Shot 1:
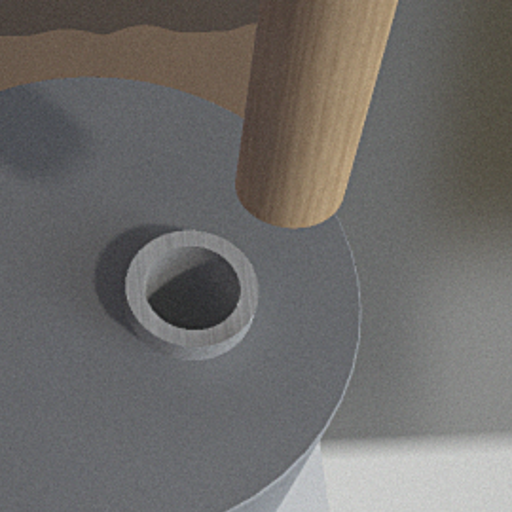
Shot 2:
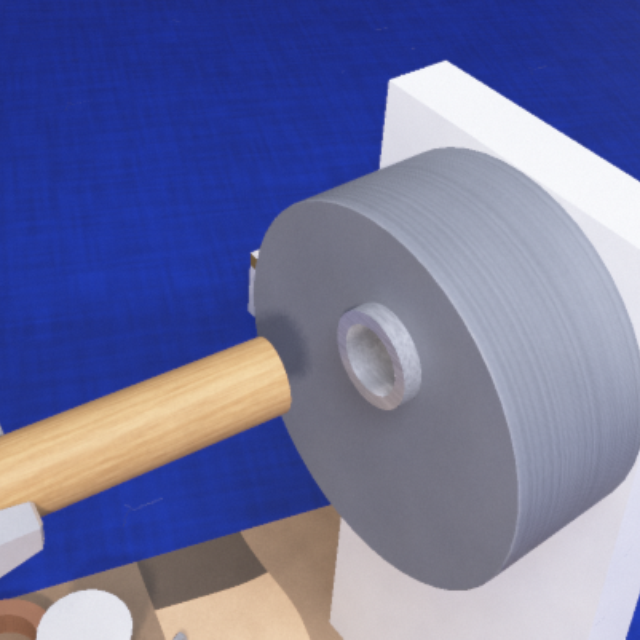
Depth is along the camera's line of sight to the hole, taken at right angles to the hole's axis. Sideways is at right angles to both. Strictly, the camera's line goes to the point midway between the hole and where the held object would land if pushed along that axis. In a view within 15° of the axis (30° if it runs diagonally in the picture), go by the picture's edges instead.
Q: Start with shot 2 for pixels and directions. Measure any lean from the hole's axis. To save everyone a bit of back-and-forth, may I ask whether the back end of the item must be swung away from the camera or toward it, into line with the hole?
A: Toward
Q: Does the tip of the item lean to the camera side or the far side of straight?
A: It leans to the camera side, by 6°.
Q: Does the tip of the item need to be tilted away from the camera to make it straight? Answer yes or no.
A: yes
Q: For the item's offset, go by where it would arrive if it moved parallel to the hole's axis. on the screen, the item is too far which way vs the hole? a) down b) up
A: b
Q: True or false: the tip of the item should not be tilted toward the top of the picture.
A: False
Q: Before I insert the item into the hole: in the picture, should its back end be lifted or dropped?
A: Dropped
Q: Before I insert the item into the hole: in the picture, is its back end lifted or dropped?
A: Lifted
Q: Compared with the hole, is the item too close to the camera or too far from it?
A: Too close
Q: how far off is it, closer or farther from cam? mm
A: closer, 8.6 mm
